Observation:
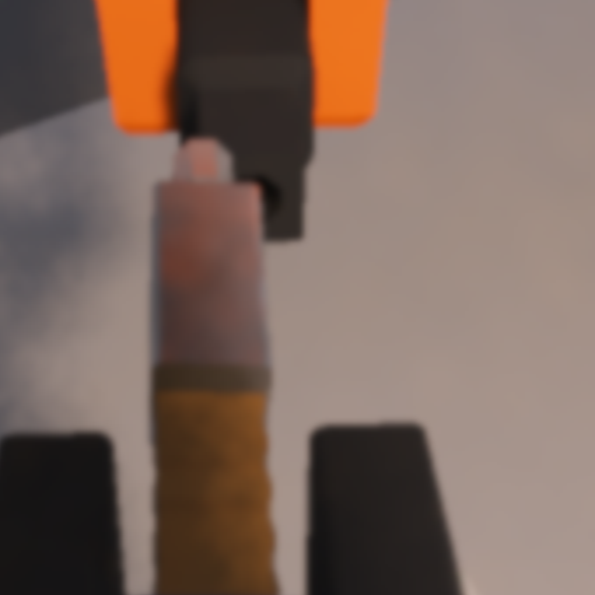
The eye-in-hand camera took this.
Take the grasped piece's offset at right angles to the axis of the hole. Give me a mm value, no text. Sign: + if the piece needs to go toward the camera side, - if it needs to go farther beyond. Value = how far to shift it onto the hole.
-4

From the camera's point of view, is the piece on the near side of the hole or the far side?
The near side.

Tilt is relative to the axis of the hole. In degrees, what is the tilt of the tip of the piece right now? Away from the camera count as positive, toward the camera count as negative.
+2°

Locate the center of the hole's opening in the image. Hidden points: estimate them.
(252, 200)

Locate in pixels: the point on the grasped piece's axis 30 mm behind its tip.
(210, 456)

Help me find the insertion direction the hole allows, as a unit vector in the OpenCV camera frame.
[-0.02, -0.77, 0.63]

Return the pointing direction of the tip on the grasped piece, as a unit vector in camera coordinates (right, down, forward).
[-0.02, -0.74, 0.67]

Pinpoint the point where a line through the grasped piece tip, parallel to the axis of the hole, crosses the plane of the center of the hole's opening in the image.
(201, 161)
